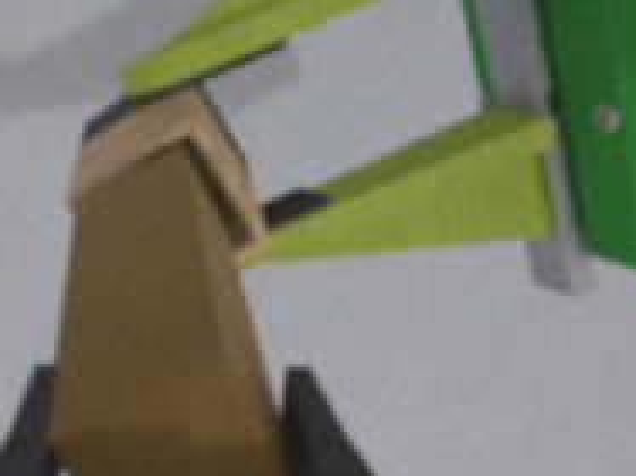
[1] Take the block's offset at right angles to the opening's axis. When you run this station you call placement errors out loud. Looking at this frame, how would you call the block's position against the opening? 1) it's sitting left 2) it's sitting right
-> 1
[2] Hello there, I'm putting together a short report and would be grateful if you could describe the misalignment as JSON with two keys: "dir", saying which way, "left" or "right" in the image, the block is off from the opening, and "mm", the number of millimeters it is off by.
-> {"dir": "left", "mm": 2}
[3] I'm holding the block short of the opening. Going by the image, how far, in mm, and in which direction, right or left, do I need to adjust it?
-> 2 mm, right
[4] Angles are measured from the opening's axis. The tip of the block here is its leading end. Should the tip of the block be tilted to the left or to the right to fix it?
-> The tip should be tilted to the right.
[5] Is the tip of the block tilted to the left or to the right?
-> The tip is tilted to the left.
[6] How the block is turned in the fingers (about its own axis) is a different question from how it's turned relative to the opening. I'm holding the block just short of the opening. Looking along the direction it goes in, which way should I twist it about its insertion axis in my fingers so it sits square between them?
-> Clockwise
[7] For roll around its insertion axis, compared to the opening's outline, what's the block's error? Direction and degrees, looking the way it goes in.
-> Clockwise 5°
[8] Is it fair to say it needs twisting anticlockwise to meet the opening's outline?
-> Yes
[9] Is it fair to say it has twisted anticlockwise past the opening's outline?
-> No
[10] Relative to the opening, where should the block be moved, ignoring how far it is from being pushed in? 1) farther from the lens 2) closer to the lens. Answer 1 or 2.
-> 1
